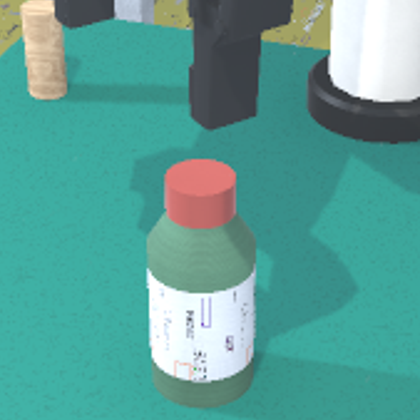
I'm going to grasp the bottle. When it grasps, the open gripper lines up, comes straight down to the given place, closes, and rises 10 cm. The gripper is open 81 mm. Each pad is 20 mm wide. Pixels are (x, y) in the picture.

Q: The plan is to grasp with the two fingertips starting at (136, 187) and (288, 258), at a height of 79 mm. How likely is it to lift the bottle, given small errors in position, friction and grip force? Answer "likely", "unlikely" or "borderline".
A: likely
